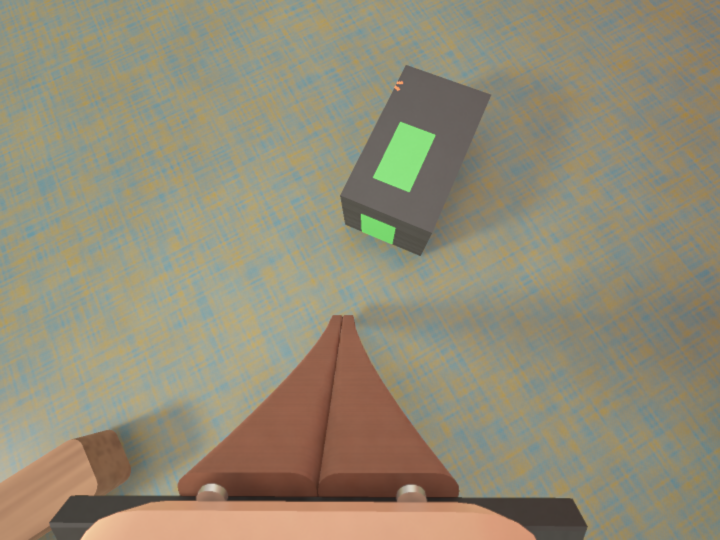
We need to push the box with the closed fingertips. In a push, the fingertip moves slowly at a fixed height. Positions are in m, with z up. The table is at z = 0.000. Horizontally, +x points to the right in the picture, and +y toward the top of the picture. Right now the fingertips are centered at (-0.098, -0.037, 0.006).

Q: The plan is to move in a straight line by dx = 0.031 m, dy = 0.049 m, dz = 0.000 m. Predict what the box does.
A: It slides, and turns counterclockwise by about 15° (seen from above).
